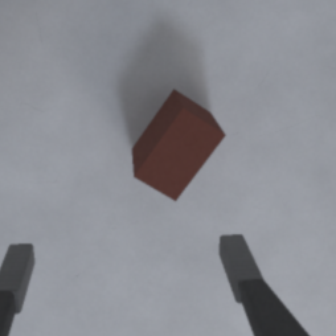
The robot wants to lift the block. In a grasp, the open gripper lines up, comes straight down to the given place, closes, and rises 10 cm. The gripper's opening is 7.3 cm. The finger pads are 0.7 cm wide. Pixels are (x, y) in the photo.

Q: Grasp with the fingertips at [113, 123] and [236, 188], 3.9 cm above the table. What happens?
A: The fingers miss it, and close on air.
